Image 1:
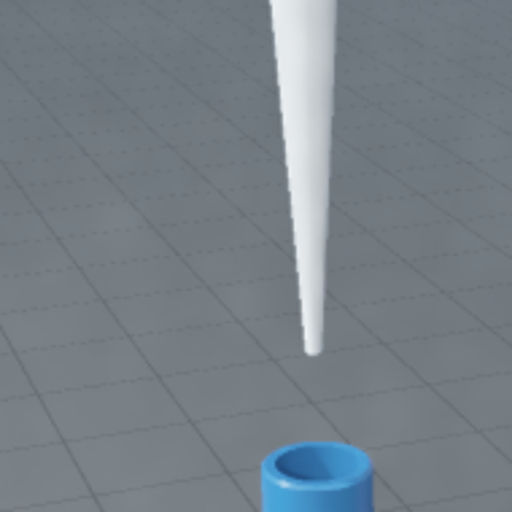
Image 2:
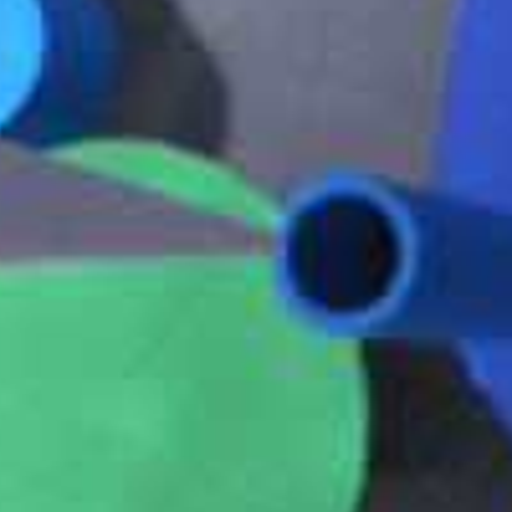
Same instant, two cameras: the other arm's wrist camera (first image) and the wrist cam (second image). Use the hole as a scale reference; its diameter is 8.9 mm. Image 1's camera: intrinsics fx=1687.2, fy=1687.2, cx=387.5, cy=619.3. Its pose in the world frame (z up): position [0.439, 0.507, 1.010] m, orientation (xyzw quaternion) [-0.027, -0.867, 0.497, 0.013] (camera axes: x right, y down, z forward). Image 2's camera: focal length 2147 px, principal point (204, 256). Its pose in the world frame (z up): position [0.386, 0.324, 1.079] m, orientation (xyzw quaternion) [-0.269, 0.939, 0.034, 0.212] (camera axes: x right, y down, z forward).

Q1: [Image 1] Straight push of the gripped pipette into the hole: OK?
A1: Yes. It's lined up and straight, so guide it straight in.

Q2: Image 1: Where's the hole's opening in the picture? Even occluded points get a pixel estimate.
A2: (317, 462)

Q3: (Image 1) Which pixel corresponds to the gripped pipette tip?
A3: (314, 351)

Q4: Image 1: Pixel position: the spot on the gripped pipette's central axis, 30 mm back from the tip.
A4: (305, 44)

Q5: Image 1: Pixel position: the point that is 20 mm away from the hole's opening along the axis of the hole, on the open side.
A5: (312, 278)

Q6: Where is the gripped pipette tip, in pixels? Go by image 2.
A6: (276, 244)

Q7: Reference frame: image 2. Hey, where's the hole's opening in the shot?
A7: (342, 253)

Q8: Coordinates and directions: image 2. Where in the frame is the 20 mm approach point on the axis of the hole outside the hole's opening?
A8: (230, 237)

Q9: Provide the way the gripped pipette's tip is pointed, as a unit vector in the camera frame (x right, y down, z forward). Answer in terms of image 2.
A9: [0.42, 0.05, 0.91]

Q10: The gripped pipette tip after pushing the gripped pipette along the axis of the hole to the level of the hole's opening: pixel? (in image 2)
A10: (342, 253)

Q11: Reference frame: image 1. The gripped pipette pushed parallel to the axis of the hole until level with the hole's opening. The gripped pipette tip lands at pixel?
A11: (317, 462)
